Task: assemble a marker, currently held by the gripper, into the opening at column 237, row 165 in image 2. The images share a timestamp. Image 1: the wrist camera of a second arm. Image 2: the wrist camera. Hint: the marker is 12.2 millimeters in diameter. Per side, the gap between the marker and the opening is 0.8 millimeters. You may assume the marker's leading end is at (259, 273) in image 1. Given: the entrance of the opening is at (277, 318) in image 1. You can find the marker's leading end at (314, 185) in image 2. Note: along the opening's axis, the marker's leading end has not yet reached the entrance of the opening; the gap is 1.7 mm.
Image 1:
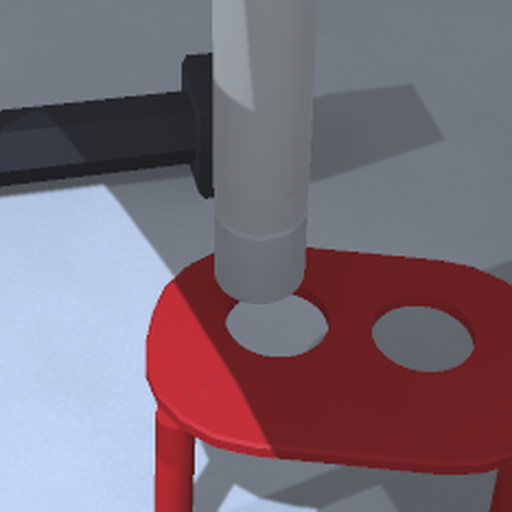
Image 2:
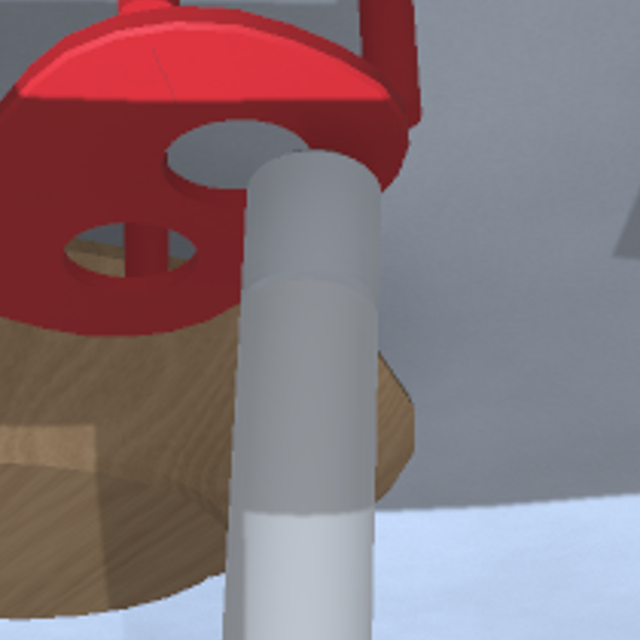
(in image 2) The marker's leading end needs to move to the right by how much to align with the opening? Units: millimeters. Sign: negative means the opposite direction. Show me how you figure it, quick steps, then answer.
Leading end at (314, 185), opening at (237, 165)
Gap along the axis ≈ 1.7 mm
Pushed straight in, it lands at (313, 169)
Its miss has a component of 75.8 px to the right
Scale that way ≈ 10.96 px/mm
Offset = 75.8 / 10.96 = 6.9 mm
Answer: -6.9
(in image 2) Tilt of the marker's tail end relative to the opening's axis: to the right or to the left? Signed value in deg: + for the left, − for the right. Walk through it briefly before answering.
Leading end at (314, 185)
30 mm back along its center line: (302, 479)
If it were straight, that would be at (329, 491)
The difference has a component of 26.8 px to the left
At about 11.75 px/mm, that's 26.8 / 11.75 = 2.3 mm
Its tail end leans asin(2.3 / 30) = 4° that way, so its leading end points to the right
Answer: 4
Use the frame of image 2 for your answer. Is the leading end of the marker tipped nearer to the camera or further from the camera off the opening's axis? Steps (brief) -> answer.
If it were straight, the marker would be seen about 58° from end-on
It's seen about 53° from end-on
Its tail end leans 58 - 53 = 5° nearer to the camera, so its leading end points further from the camera
Answer: Further
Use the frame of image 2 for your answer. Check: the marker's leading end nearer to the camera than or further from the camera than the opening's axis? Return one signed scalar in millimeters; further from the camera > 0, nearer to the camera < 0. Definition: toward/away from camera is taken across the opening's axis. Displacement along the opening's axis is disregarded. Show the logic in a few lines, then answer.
Image 2: leading end at (314, 185), opening at (237, 165)
Image 1: leading end at (259, 273), opening at (277, 318)
Let g be the gap along the axis, d the offset away from image 2's camera, and s the offset to the right in image 2
s ≈ 6.9 mm
In image 2 it looks 2.0 mm out along the axis: 0.84 g + 0.55 d - 0.02 s = 2.0
In image 1 it looks -2.9 mm across the axis (right is positive): 0.82 d - 0.57 s = -2.9
Solving: g = 1.7 mm, d = 1.3 mm
Answer: 1.3
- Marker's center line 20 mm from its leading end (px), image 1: (261, 167)
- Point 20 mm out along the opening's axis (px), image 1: (286, 200)
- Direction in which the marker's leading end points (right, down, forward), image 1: [-0.04, 0.80, 0.60]
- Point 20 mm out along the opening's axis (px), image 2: (244, 365)
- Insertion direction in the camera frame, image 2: [-0.03, -0.96, 0.28]
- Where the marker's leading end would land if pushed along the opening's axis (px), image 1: (258, 283)
